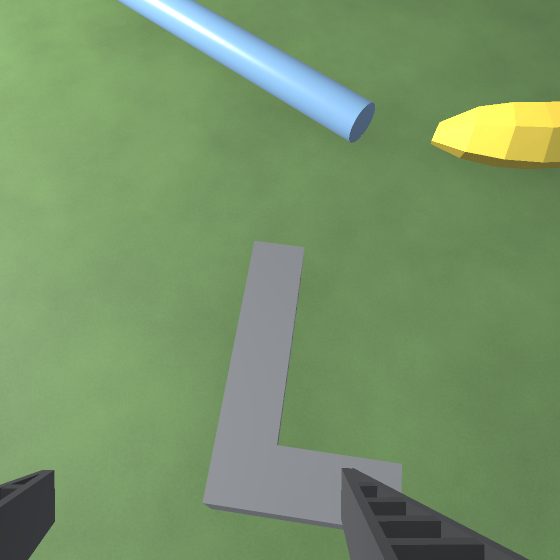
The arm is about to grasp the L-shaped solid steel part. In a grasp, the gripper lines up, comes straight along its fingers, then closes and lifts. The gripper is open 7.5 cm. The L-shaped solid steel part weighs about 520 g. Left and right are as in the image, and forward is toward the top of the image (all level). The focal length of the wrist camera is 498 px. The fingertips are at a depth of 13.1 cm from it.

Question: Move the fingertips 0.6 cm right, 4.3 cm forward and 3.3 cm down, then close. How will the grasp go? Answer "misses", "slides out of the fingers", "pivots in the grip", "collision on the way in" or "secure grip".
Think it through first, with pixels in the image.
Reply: Open fingertips: (131, 376) and (338, 375)
Their height above the table: 1.5 cm
Way in: clear.
The fingers overlap it by 1.5 cm from their tips.
Width at the pads: 1.9 cm
Once gripped, the pads press on it head-on.
Weight: about 520 g
Center of mass: (280, 403)
The pads can hold that.
Answer: secure grip
